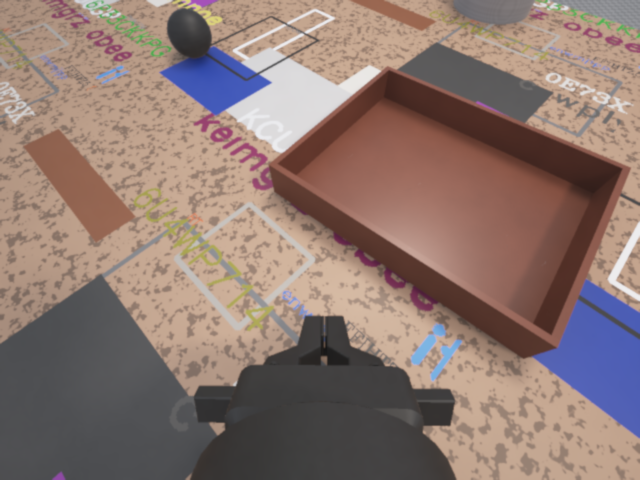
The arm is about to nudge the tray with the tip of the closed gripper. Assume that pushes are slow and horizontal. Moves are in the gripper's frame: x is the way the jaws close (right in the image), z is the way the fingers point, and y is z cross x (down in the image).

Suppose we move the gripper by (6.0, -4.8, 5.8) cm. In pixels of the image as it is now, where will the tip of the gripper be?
(420, 206)

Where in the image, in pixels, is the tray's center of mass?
(437, 186)

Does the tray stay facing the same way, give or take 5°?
Yes
